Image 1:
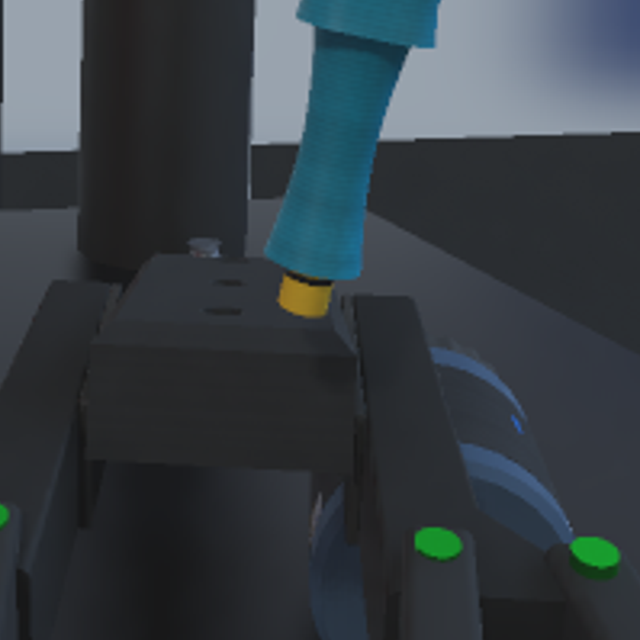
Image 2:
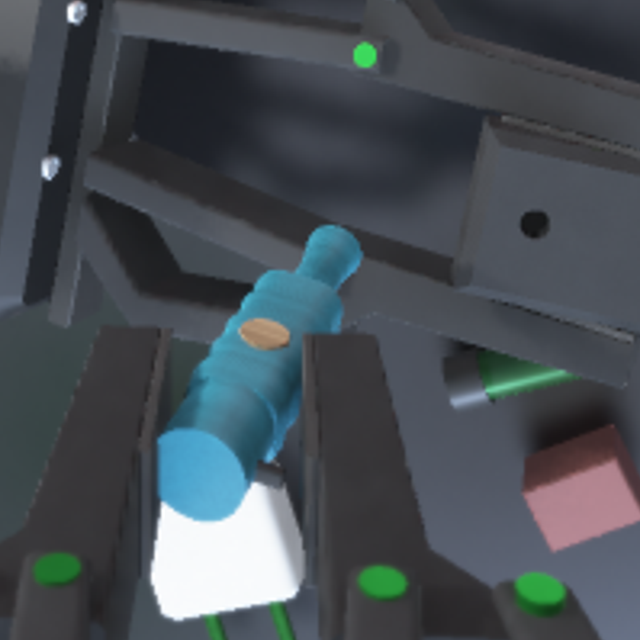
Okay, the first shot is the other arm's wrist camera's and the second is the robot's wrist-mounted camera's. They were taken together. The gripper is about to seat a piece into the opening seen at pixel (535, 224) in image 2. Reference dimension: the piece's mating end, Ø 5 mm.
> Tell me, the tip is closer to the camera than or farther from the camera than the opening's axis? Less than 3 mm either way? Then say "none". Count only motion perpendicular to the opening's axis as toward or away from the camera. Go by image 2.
none

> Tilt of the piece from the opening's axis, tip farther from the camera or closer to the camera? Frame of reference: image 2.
Closer

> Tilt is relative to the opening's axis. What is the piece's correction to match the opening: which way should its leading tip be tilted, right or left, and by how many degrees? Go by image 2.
Left, 11 degrees
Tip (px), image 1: [302, 307]
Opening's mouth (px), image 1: [222, 311]
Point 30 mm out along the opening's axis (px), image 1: [231, 74]
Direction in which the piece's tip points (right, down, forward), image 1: [-0.20, 0.97, 0.12]
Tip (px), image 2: [340, 240]
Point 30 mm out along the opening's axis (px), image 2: [552, 275]
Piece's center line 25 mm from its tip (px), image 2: [302, 302]
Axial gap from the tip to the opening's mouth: 7 mm
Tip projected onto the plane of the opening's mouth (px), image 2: [342, 229]
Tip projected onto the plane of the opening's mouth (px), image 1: [299, 376]

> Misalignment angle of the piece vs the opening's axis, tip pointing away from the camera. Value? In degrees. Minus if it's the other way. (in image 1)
+9
